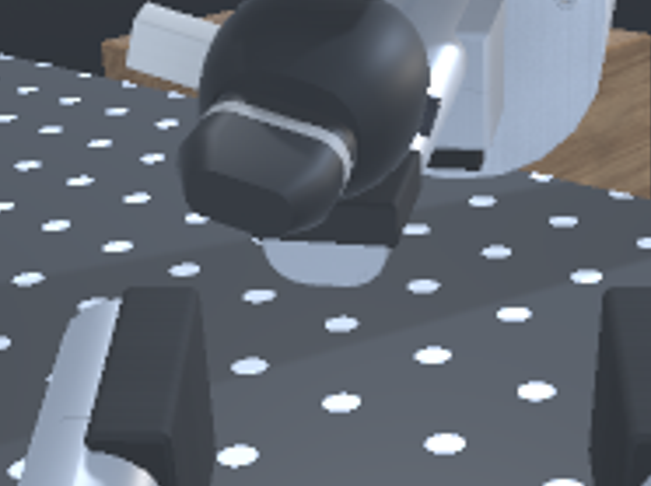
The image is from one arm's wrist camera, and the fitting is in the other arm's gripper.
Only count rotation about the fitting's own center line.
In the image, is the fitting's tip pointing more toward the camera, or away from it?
toward
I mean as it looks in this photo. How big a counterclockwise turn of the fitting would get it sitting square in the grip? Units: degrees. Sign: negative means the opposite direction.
16
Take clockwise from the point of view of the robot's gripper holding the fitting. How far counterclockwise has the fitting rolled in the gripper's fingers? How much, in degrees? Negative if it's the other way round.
16
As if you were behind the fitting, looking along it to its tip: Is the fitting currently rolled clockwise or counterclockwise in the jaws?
counterclockwise
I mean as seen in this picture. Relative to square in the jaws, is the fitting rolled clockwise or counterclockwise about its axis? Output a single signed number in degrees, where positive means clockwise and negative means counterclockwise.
16
